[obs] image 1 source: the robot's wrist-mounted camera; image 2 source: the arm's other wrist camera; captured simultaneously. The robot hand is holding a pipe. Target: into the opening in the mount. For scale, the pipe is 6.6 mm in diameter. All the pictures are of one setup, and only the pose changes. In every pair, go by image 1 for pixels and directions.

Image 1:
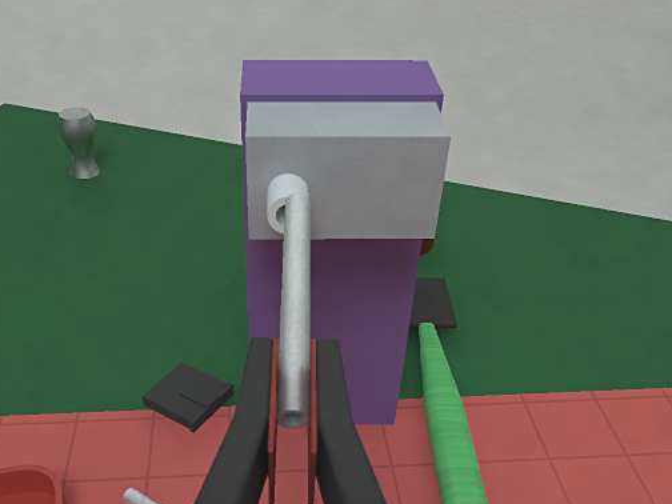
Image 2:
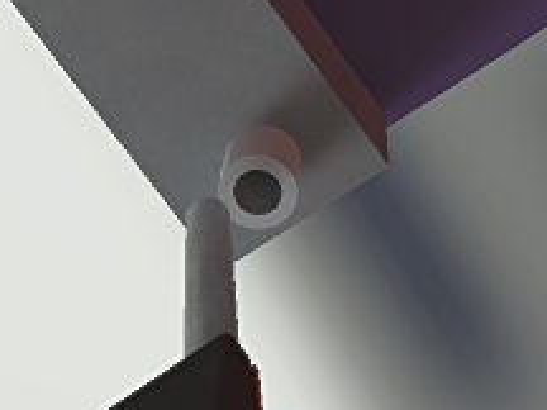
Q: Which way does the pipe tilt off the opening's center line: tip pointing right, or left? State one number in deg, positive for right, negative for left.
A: 3
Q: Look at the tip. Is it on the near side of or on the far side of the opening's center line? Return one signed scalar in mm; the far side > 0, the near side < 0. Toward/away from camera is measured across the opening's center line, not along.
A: -7
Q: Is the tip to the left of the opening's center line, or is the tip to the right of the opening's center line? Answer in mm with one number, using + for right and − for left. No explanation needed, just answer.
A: 3

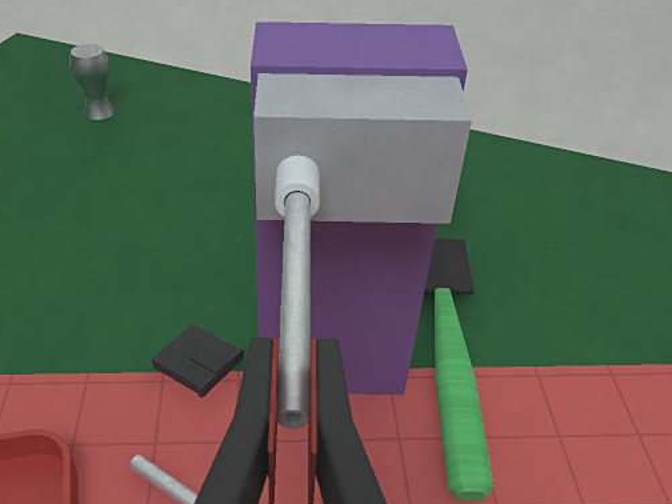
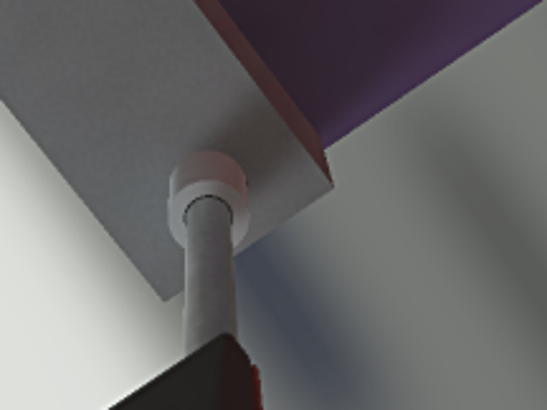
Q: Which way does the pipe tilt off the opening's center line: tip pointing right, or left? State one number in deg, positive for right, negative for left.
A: 0
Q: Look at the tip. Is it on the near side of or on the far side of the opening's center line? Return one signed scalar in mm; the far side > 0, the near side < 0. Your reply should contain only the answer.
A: 0
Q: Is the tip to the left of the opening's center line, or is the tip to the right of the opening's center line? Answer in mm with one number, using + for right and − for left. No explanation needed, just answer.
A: 0

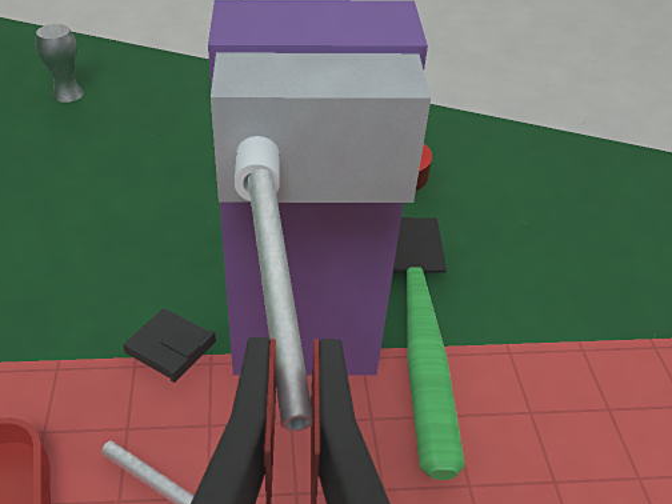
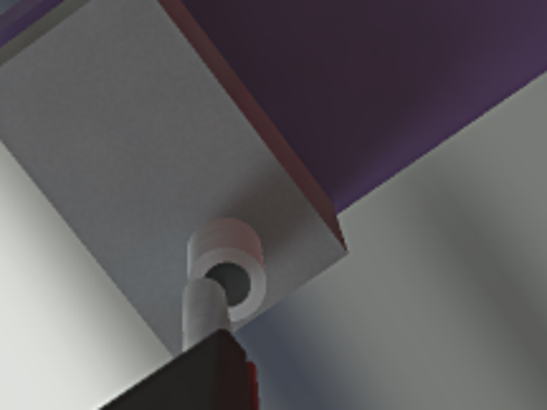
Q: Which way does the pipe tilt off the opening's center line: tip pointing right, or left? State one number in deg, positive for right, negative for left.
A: -7
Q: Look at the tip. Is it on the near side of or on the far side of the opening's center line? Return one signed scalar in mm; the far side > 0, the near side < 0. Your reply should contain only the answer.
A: -3
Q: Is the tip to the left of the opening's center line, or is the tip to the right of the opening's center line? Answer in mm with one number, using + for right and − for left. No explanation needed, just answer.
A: 1

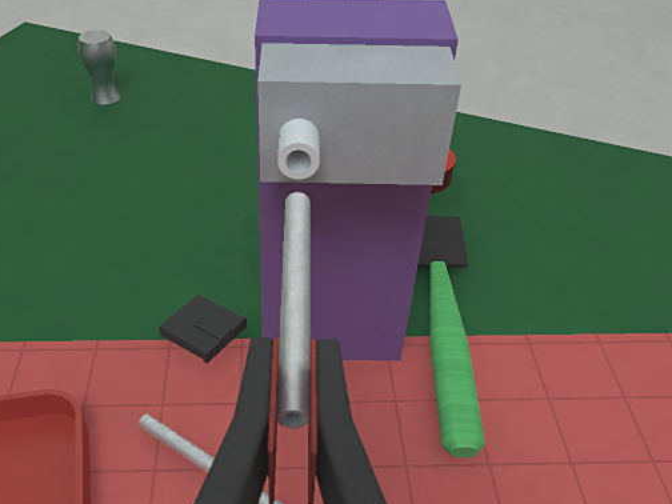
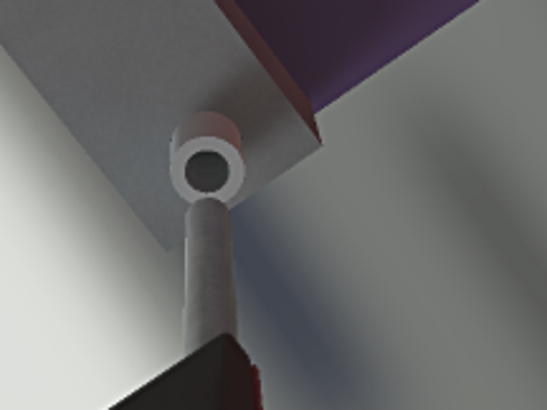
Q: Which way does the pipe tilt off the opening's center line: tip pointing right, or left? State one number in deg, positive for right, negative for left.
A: 0
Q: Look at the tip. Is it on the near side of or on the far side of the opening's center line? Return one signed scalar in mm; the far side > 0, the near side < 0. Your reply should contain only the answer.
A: 0
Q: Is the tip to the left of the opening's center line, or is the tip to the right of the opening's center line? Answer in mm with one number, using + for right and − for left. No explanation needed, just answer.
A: 0

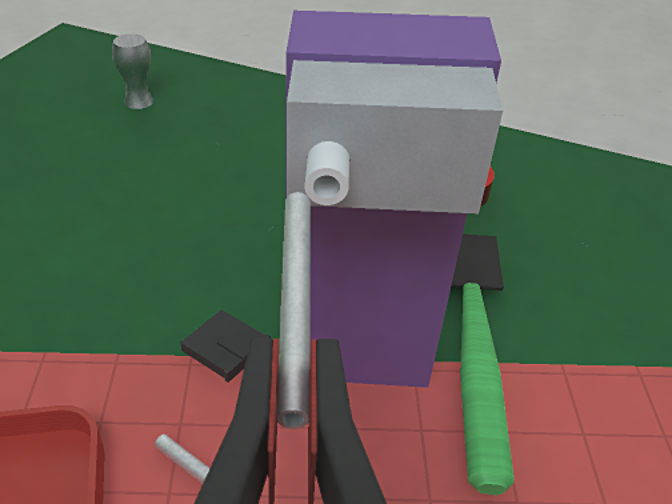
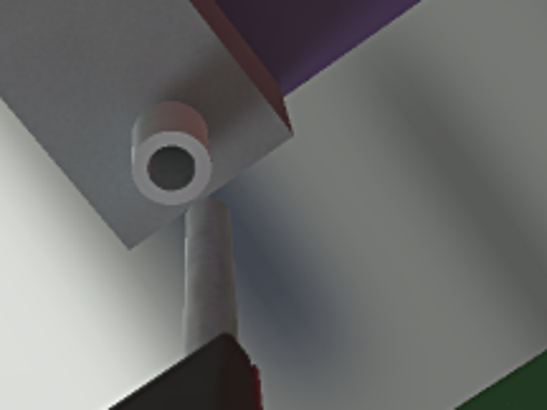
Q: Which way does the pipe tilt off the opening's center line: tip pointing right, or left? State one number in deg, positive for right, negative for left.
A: -3
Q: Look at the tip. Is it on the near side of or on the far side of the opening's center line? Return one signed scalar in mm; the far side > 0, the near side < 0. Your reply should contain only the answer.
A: 1
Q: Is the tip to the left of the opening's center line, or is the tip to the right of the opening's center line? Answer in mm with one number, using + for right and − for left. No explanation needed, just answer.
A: -7
